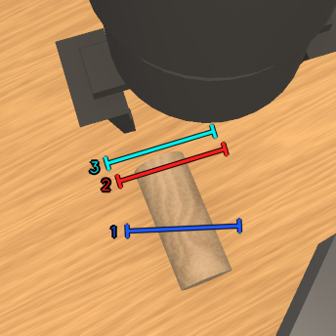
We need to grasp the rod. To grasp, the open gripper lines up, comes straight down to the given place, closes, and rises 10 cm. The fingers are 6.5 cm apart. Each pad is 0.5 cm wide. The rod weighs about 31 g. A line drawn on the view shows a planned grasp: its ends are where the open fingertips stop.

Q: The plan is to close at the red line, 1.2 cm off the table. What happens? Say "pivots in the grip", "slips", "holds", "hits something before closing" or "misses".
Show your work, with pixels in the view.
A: Open fingertips: (118, 181) and (224, 149)
Way in: clear.
The fingers overlap it by 1.9 cm from their tips.
Width at the pads: 2.9 cm
Once gripped, the pads press on it head-on.
Weight: about 31 g
Center of mass: (182, 220), 3.5 cm horizontally from the middle of where it's gripped
The pads can hold that.
Answer: holds
